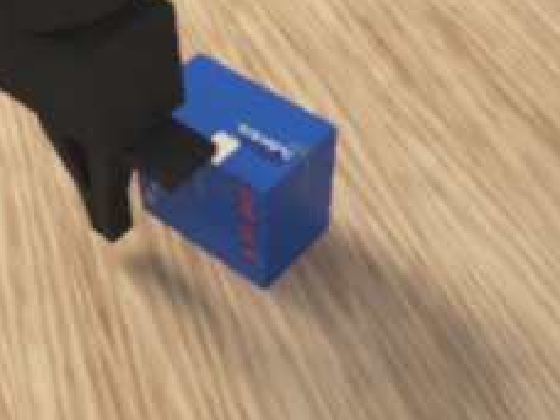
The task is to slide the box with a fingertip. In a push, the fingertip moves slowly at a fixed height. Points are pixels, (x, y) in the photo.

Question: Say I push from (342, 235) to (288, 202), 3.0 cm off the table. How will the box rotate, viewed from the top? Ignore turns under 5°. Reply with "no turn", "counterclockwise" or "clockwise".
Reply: no turn
